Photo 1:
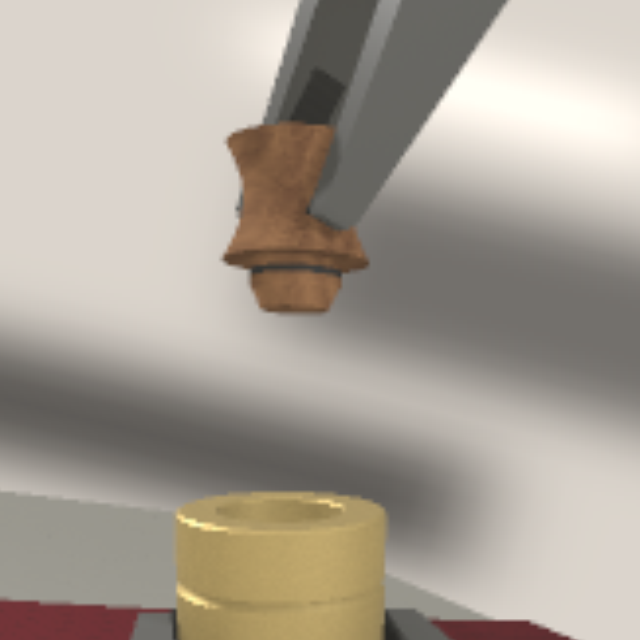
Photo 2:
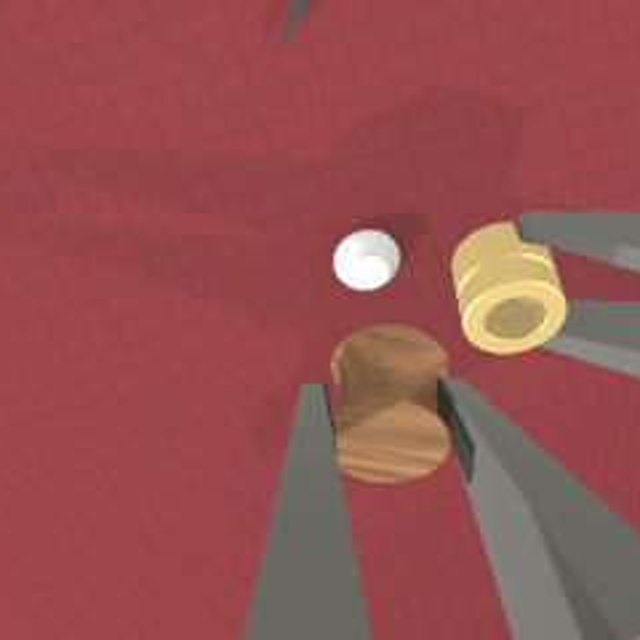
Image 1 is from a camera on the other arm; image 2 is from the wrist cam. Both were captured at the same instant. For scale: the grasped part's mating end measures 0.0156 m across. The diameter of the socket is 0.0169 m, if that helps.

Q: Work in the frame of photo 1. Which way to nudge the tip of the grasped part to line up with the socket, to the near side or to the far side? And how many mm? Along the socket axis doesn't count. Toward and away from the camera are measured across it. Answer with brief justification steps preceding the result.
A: Photo 1: tip at (294, 310), socket at (280, 509)
Photo 2: tip at (391, 343), socket at (515, 319)
Let g be the gap along the axis, d the offset away from photo 1's camera, and s the offset to the right in photo 1
s ≈ 2.2 mm
In photo 1 it looks 33.0 mm out along the axis: 0.98 g + 0.19 d = 33.0
In photo 2 it looks -27.2 mm across the axis (right is positive): -0.68 d + 0.73 s = -27.2
Solving: g = 25.5 mm, d = 42.4 mm
=> 42.4 mm to the near side
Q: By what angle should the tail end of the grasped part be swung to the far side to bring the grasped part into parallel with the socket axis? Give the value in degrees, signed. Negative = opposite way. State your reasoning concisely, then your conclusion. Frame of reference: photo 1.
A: If it were straight, the grasped part would be seen about 89° from end-on
It's seen about 98° from end-on
Its tail end leans 98 - 89 = 9° to the far side, so its tip points to the near side
=> -9
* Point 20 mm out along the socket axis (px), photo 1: (279, 359)
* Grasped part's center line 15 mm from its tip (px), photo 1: (297, 221)
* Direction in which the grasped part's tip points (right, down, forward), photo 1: [-0.05, 1.00, -0.05]
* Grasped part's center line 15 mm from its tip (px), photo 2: (388, 392)
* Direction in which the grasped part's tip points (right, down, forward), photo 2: [0.15, -0.55, 0.82]
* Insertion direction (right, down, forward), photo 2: [0.03, -0.65, 0.76]
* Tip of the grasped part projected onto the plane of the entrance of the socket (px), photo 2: (382, 261)
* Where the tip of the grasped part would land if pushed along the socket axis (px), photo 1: (295, 461)
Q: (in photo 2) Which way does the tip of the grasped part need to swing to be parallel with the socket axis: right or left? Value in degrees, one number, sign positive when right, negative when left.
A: -5
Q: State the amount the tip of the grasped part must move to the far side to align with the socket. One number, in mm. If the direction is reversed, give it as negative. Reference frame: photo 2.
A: 30.0
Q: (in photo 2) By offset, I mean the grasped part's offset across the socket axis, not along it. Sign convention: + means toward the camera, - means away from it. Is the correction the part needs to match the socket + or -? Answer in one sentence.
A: The correction is -.
